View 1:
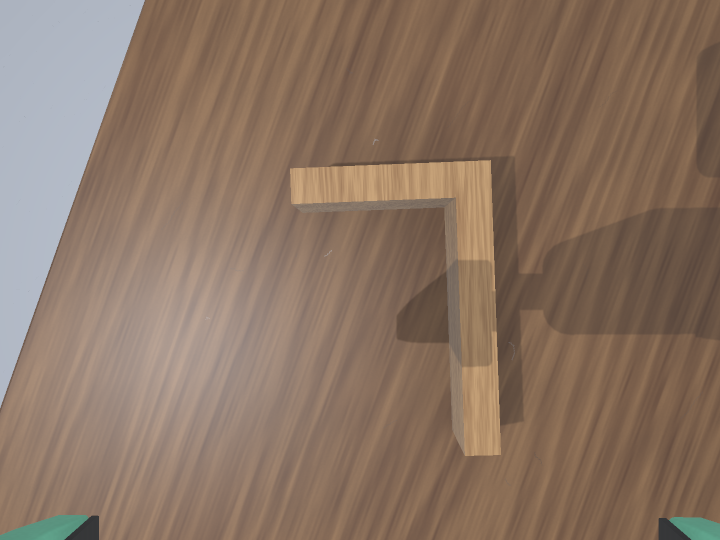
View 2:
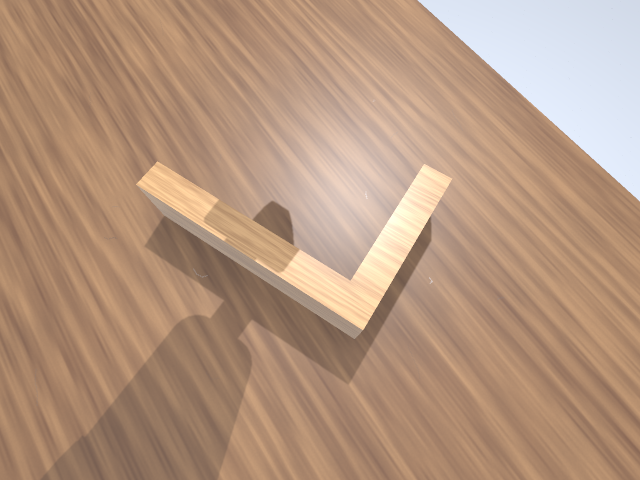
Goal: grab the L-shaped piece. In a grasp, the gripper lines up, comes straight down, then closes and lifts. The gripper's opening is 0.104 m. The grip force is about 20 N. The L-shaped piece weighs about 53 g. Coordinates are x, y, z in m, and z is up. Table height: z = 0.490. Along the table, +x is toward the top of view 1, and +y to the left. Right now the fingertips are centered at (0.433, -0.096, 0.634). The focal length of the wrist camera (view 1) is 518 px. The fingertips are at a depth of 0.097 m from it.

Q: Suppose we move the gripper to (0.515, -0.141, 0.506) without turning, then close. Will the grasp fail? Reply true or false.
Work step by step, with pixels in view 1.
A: Open fingertips: (356, 194) and (598, 191)
Their height above the table: 0.016 m
Way in: a finger hits the L-shaped piece at (352, 198).
Answer: true
